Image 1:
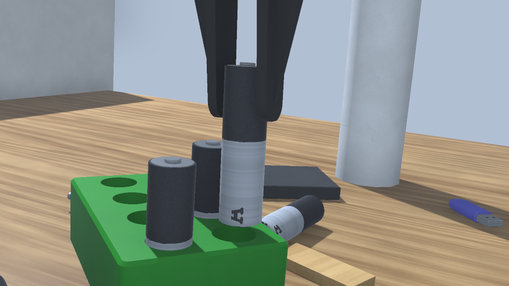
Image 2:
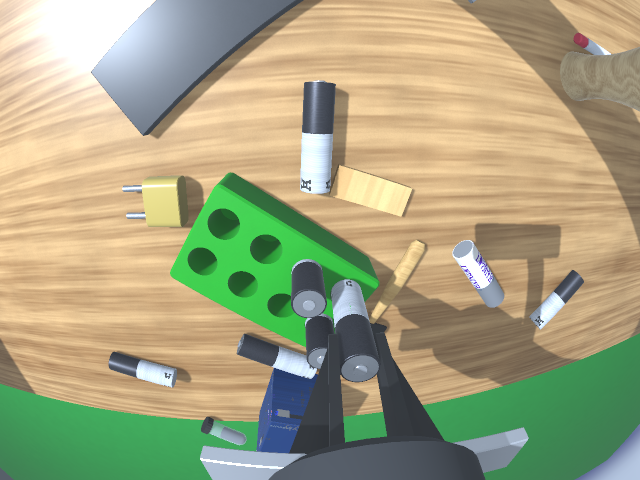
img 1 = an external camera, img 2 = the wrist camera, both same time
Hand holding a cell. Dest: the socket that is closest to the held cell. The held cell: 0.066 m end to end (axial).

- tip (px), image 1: (240, 220)
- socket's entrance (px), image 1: (234, 233)
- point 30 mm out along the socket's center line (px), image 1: (238, 164)
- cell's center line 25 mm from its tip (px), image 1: (242, 162)
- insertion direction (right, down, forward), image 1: [-0.07, 0.98, 0.20]
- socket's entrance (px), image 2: (344, 294)
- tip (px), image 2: (346, 292)
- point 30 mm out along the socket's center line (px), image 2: (352, 324)
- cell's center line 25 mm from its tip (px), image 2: (350, 316)
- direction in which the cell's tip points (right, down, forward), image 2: [-0.03, -0.38, 0.92]
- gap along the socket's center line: 4.5 mm
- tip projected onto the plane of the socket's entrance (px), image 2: (345, 288)
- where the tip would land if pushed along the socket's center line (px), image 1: (239, 230)
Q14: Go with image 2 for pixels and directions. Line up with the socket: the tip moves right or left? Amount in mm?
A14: left, 1.1 mm
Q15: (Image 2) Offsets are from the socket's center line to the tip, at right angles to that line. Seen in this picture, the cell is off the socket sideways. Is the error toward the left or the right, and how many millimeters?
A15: Toward the right, 1.1 mm
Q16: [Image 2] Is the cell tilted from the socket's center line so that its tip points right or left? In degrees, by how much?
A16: right, 2°
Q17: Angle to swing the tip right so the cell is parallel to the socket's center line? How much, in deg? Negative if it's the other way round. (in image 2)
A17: -2
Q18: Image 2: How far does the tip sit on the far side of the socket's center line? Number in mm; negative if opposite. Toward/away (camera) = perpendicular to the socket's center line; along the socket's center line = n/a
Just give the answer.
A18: -4.4
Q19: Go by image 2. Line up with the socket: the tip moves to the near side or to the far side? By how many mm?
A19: far side, 4.4 mm
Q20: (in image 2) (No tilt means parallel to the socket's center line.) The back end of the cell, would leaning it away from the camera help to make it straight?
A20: Yes
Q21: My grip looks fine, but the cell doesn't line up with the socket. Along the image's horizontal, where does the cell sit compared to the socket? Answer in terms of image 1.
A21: To the right of it.
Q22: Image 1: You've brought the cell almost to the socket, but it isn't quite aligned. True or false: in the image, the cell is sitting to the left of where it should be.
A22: False
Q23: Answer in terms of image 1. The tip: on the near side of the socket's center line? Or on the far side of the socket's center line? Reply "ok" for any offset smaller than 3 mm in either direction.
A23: far side
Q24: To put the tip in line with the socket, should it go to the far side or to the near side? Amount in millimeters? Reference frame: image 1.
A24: near side, 4.0 mm
